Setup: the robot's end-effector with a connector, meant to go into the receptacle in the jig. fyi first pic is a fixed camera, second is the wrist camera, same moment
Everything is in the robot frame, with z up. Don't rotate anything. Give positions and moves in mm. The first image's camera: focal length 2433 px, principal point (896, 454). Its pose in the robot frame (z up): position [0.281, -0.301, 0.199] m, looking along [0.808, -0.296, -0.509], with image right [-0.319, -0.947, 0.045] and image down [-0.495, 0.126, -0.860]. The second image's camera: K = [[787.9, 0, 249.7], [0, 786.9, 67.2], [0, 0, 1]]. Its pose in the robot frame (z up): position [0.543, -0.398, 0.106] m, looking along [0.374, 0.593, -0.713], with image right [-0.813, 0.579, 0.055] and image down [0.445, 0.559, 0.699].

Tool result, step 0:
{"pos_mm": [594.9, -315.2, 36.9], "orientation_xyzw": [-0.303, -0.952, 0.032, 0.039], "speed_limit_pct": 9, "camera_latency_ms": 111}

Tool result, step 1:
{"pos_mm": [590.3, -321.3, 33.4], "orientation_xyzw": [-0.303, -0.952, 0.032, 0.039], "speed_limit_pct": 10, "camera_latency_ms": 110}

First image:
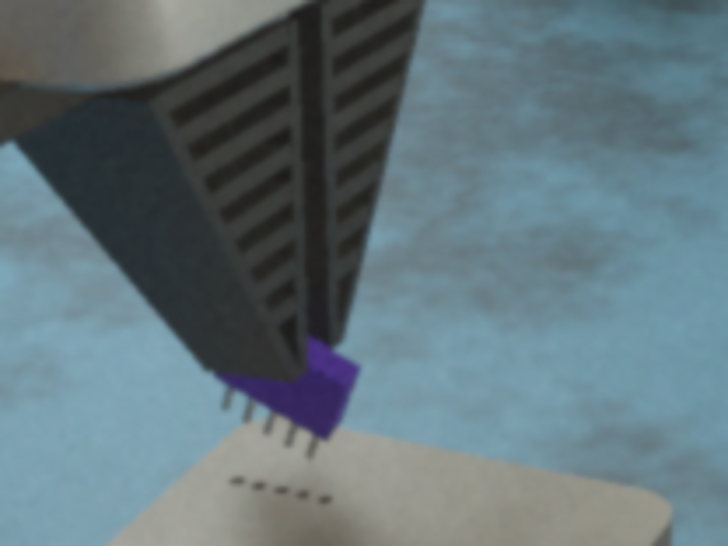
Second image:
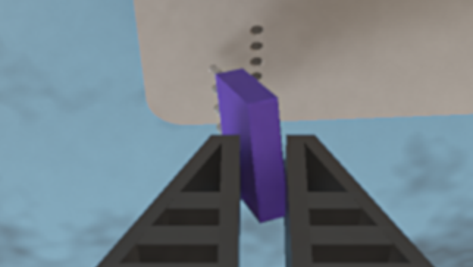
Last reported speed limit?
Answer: 10%
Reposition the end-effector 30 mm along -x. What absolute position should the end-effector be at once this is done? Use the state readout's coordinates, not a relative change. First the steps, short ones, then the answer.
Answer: Now at [590.3, -321.3, 33.4]
Move by [-30.0, 0.0, 0.0]
x: 590.3 - 30.0 = 560.3
y: -321.3 + 0.0 = -321.3
z: 33.4 + 0.0 = 33.4
So: [560.3, -321.3, 33.4]
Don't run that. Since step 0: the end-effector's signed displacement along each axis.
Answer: [-4.6, -6.1, -3.5]
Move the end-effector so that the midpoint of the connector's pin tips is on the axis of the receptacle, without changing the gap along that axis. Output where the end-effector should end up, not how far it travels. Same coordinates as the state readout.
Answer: [581.5, -321.9, 33.4]
